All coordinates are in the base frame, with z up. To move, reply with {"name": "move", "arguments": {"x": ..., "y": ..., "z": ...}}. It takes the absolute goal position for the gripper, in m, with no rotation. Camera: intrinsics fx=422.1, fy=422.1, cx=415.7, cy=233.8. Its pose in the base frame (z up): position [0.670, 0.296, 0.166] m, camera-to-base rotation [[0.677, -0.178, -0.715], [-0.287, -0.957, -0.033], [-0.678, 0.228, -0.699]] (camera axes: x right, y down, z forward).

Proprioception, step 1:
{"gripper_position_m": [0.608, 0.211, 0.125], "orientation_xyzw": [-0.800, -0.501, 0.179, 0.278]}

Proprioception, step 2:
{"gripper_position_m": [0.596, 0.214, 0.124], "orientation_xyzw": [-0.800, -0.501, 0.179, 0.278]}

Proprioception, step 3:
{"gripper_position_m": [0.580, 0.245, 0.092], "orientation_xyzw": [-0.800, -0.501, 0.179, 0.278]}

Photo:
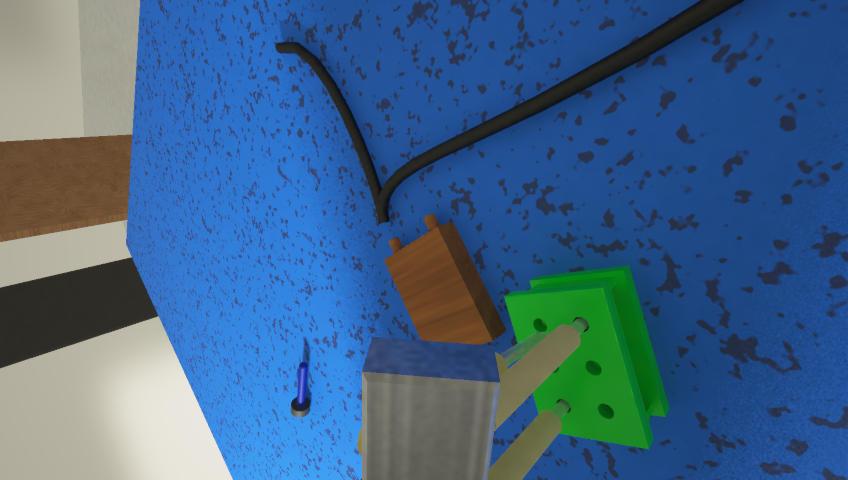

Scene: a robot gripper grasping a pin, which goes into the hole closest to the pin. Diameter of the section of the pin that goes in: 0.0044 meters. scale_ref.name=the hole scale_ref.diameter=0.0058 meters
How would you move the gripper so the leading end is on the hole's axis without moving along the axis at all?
{"name": "move", "arguments": {"x": 0.576, "y": 0.247, "z": 0.092}}

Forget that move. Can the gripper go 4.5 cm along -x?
{"name": "move", "arguments": {"x": 0.535, "y": 0.245, "z": 0.092}}
